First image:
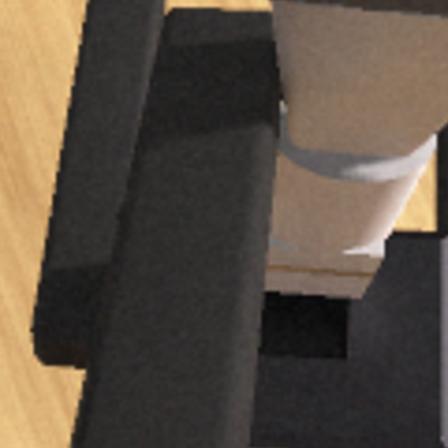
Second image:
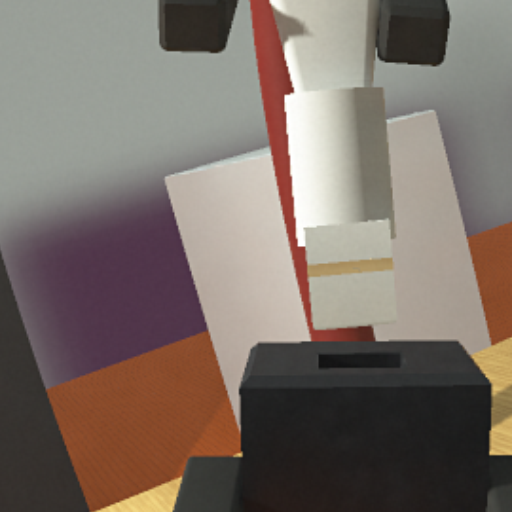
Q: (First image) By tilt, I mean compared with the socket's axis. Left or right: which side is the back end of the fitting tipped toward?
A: Right

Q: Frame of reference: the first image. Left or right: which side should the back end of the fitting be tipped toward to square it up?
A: Left

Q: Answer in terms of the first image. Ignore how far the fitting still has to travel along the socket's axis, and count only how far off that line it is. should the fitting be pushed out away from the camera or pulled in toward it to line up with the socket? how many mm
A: pulled in toward the camera, 4 mm

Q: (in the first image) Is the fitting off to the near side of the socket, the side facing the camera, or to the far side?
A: far

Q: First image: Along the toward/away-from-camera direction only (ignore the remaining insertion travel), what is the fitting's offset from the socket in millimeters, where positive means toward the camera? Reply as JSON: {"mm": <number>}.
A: {"mm": -4}

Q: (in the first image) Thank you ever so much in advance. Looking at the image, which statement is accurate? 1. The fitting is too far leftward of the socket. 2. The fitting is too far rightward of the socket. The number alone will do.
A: 2

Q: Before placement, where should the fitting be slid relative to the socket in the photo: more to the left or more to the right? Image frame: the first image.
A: It should be slid more to the left.
